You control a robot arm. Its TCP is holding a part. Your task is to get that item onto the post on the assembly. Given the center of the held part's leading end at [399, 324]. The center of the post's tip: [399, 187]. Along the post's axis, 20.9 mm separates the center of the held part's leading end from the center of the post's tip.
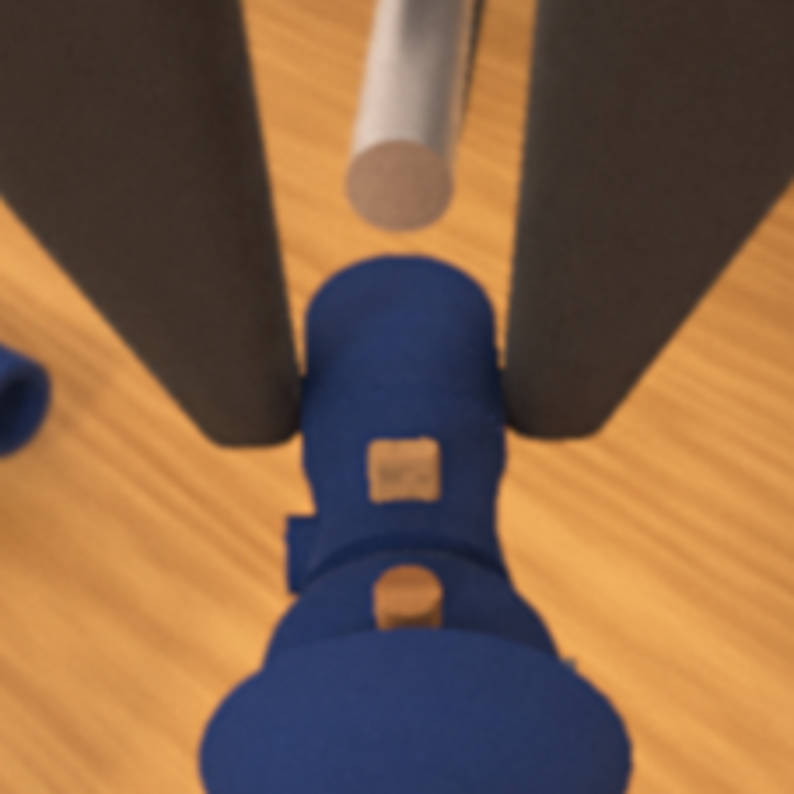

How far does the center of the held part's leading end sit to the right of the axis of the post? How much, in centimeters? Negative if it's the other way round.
0.12
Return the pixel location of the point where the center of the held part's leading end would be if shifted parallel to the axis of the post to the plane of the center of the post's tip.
[420, 156]
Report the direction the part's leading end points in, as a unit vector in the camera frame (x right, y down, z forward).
[0.05, -0.66, 0.75]
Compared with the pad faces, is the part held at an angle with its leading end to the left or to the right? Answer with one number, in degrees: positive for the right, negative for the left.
0
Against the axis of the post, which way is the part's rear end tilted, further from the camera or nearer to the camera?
Further
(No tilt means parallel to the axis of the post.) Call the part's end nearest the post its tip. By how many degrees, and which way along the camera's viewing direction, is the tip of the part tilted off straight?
7° toward the camera
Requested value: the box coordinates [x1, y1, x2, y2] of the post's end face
[344, 139, 454, 233]
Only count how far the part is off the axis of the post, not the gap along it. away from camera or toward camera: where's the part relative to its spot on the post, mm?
toward camera, 2.7 mm
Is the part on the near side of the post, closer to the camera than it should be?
Yes
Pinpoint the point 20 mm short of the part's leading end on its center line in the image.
[407, 562]
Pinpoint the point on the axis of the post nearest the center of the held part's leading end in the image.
[375, 356]
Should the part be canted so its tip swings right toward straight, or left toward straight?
Right
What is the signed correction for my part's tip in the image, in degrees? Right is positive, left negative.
6°
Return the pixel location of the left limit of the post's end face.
[344, 180]
